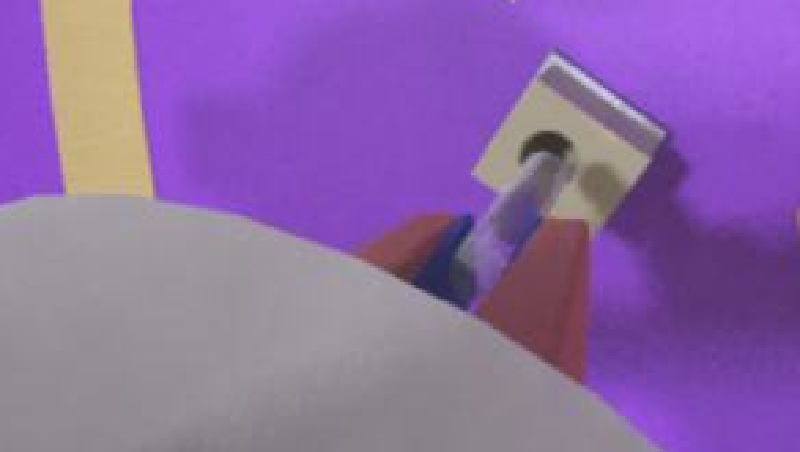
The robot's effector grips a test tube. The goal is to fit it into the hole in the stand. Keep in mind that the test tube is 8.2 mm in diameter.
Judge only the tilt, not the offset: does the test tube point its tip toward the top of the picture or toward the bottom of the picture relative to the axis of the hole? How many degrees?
0°

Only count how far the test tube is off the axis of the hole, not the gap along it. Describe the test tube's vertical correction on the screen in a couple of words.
Move it down

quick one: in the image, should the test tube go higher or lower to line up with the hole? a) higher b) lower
b
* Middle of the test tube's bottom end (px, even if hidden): [545, 173]
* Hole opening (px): [548, 161]
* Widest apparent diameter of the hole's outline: 60 px
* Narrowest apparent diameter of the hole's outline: 57 px
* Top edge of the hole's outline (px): [547, 131]
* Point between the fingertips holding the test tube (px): [504, 254]
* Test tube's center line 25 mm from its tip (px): [519, 214]
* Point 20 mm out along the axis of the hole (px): [532, 186]
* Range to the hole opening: 18.7 cm
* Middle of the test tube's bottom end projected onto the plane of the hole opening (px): [563, 144]
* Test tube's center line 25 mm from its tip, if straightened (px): [519, 214]
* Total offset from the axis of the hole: 4.7 mm
